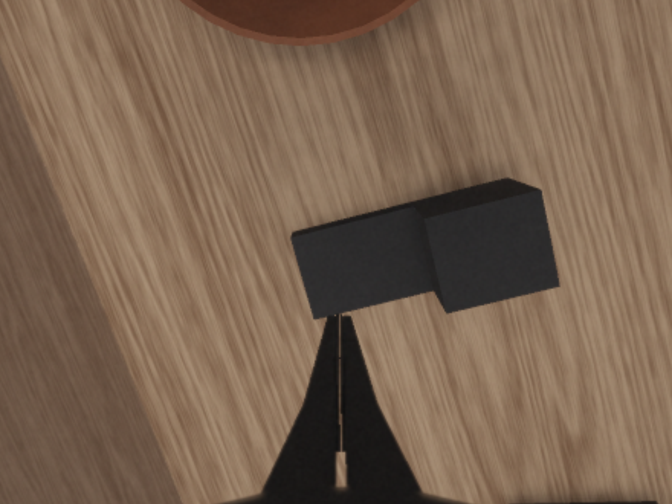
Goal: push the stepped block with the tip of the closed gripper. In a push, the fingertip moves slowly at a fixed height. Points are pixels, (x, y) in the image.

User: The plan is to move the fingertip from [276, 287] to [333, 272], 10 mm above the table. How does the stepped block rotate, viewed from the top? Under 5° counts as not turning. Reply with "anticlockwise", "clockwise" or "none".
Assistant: none
